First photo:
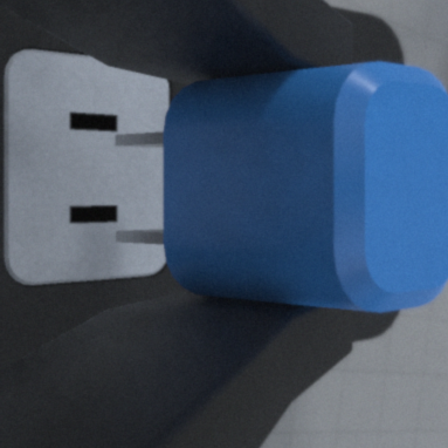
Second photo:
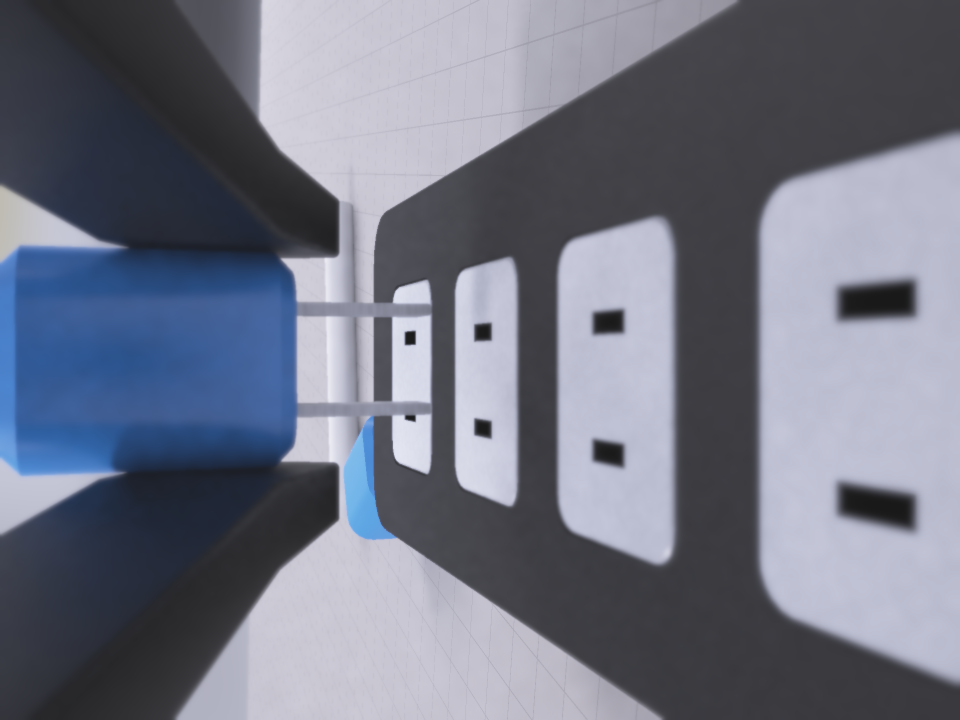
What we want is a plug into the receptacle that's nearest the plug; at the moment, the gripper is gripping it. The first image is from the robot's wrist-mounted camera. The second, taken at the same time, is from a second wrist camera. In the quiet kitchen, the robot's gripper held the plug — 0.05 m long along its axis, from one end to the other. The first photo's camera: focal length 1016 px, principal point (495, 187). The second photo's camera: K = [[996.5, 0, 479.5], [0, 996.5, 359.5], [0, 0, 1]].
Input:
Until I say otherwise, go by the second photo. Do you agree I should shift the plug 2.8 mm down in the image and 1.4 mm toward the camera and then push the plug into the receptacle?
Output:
Yes. It's already straight, so go ahead.
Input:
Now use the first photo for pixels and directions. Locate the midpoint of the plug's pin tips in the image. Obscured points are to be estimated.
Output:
(134, 188)
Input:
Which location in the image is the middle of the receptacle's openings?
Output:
(94, 168)
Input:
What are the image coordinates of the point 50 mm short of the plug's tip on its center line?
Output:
(412, 186)
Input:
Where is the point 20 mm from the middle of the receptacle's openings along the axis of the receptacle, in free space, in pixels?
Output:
(183, 166)
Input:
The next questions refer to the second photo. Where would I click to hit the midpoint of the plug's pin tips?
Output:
(425, 359)
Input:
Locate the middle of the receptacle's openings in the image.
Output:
(482, 380)
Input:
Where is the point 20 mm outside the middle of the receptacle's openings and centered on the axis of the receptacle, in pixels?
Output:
(332, 381)
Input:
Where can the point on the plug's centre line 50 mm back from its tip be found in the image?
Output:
(6, 360)
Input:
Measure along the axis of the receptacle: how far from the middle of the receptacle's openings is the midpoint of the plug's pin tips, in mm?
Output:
7.4 mm
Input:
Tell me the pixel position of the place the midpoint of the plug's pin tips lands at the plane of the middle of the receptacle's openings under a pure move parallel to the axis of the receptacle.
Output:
(479, 359)
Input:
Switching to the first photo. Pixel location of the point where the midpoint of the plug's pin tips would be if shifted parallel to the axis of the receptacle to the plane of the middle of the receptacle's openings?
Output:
(103, 188)
